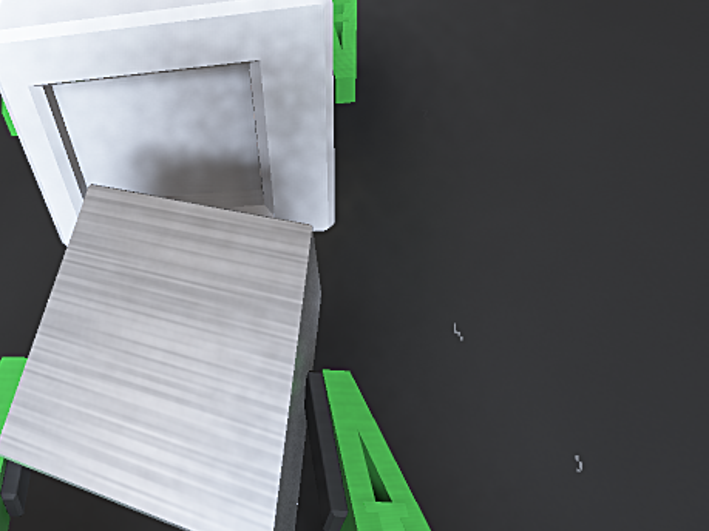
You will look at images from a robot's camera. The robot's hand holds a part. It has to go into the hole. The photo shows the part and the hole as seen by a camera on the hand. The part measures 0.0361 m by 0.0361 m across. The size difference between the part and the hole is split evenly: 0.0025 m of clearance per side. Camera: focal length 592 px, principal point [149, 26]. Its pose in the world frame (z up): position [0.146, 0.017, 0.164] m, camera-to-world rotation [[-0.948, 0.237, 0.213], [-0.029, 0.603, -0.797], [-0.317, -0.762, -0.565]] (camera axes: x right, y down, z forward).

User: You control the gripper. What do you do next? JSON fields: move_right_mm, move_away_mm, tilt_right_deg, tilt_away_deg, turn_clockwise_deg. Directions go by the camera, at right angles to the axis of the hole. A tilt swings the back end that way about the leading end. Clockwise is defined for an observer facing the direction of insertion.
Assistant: {"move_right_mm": -10.2, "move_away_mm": 1.5, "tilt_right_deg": 14, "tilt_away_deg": -21, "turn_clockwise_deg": 2}
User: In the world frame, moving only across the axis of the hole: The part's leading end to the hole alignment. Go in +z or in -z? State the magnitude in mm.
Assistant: +z, 1.4 mm
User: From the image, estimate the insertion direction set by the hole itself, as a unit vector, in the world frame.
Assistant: [0.00, -1.00, -0.06]
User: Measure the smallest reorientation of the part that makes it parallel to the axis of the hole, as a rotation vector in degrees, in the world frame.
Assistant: [15, -1, 20]
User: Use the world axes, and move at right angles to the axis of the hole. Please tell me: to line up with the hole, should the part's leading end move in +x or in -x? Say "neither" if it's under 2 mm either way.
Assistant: +x
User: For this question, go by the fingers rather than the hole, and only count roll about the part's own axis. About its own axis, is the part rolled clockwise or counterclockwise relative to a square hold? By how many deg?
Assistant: Counterclockwise, 13.4°
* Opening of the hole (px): [160, 156]
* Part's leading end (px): [213, 241]
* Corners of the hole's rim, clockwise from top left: [40, 92], [250, 69], [265, 212], [88, 225]
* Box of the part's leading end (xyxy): [89, 182, 321, 292]
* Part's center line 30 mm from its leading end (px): [170, 437]
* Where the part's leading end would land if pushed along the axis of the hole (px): [208, 151]
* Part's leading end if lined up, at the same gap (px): [156, 245]
